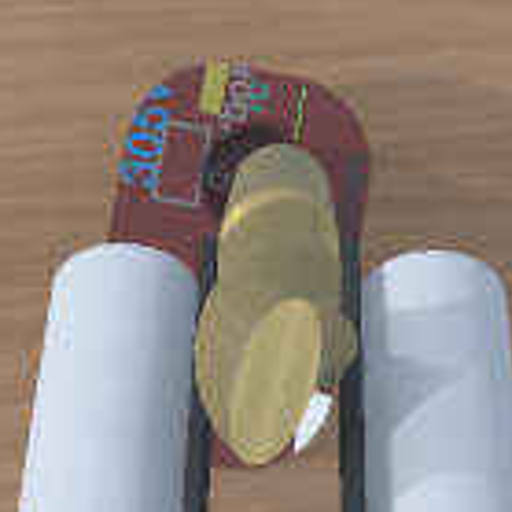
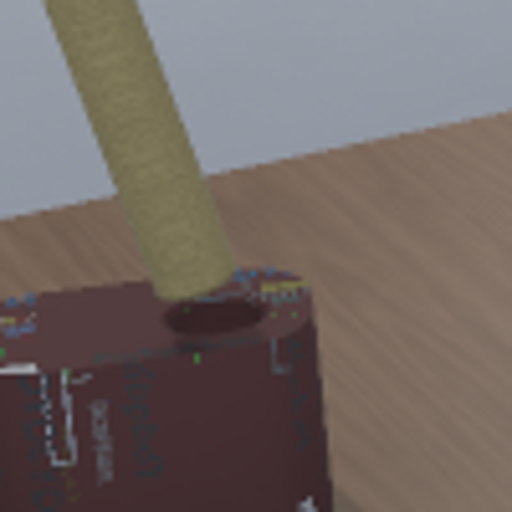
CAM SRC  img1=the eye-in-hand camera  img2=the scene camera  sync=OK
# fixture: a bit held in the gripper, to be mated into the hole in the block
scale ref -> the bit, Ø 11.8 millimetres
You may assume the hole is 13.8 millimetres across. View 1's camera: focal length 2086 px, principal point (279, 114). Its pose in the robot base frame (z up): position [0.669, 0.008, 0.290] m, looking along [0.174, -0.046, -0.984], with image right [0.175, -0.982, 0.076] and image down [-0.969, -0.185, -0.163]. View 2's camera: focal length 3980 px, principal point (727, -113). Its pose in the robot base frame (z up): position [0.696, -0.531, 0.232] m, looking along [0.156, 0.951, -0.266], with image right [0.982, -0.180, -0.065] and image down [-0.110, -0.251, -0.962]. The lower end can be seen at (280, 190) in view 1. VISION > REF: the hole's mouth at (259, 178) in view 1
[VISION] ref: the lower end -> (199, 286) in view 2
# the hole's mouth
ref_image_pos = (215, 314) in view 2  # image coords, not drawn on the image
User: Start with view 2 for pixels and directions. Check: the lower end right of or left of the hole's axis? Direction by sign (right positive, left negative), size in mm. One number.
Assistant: -1.7
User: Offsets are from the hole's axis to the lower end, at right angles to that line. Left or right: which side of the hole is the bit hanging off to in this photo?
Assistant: left
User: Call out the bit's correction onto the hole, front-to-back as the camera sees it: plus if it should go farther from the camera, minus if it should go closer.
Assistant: +2.6 mm
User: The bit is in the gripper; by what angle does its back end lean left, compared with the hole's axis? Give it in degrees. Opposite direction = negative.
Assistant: +14.1
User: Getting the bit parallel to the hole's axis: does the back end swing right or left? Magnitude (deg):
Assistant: right, 14.1°
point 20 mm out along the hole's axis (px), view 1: (271, 155)
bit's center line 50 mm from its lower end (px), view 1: (278, 245)
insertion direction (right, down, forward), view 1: [-0.08, 0.16, 0.98]
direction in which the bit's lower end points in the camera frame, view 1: [0.00, -0.07, 1.00]
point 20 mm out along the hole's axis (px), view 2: (201, 179)
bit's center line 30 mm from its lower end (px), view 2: (124, 92)
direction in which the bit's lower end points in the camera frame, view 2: [0.31, 0.91, 0.26]
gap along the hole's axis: 5.4 mm
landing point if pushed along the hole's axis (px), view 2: (203, 322)
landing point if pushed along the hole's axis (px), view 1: (277, 196)
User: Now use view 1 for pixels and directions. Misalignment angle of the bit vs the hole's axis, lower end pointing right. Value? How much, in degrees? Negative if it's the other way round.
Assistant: +4.4
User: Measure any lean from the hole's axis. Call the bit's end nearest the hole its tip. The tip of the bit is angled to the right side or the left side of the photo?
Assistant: It is angled to the right side.
